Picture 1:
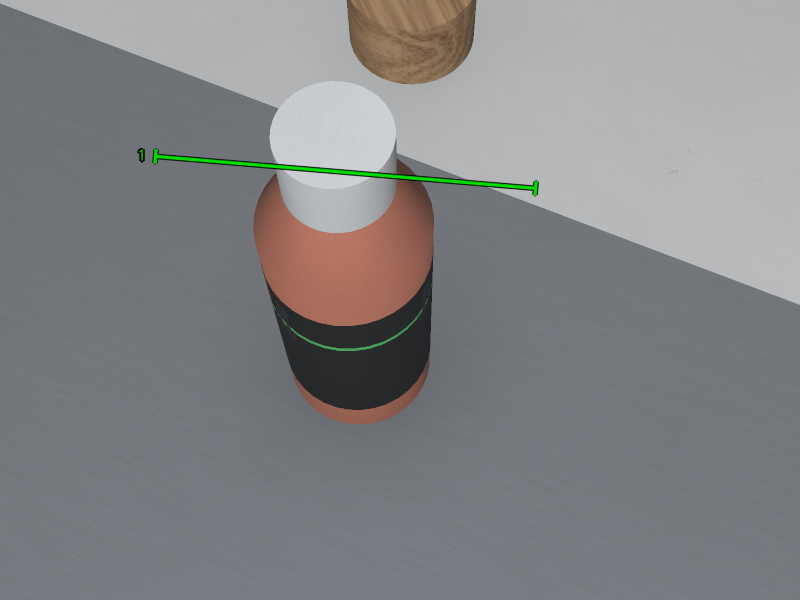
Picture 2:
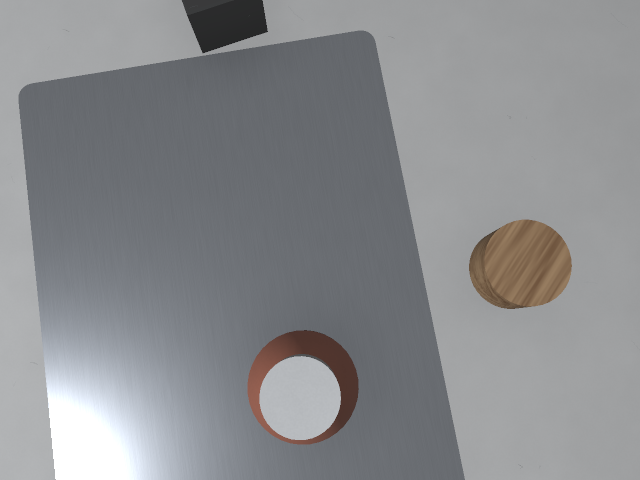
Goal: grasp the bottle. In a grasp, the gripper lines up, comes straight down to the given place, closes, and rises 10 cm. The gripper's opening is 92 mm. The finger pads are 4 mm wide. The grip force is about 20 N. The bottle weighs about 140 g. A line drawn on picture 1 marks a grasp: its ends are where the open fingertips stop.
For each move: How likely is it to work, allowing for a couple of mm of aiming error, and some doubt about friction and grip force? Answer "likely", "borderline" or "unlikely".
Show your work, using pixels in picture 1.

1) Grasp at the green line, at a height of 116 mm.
Open fingertips: (155, 156) and (535, 188)
Way in: clear.
The fingers overlap it by 22 mm from their tips.
Width at the pads: 27 mm
Once gripped, the pads press on it about 5° from head-on.
Weight: about 140 g
Center of mass: (351, 282), 3 mm horizontally from the middle of where it's gripped
The pads can hold that.
Answer: likely
